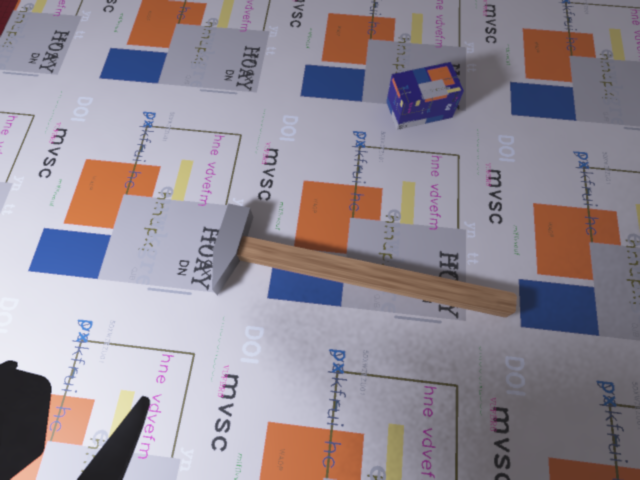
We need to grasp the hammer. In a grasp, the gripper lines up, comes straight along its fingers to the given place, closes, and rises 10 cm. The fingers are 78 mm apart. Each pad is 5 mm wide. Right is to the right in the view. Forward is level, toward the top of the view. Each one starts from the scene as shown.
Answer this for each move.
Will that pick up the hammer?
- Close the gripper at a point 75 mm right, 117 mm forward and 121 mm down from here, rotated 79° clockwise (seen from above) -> No.
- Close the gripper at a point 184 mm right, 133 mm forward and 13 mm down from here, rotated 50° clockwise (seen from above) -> No.
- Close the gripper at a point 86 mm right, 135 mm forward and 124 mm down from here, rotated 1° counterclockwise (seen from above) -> No.
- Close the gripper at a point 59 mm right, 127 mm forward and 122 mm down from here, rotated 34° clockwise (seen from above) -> Yes.
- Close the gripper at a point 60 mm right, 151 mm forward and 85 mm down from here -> No.
